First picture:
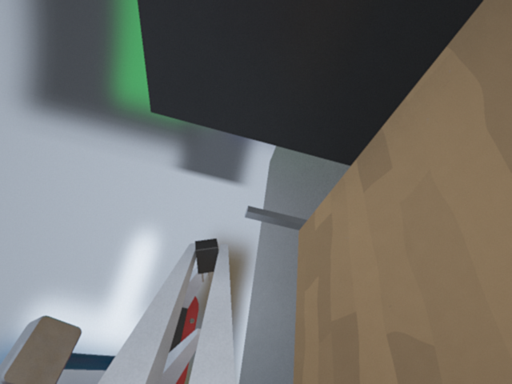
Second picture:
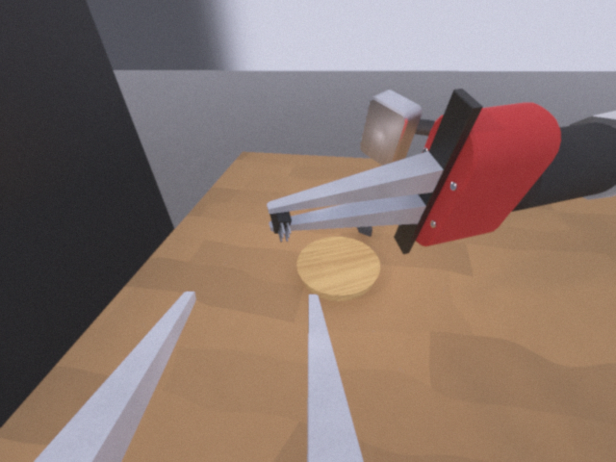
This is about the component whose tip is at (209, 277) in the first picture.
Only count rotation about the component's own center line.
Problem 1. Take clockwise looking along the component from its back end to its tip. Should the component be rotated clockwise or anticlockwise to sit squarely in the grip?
clockwise
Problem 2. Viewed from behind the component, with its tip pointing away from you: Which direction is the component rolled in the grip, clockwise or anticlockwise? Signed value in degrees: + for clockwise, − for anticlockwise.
-14.5
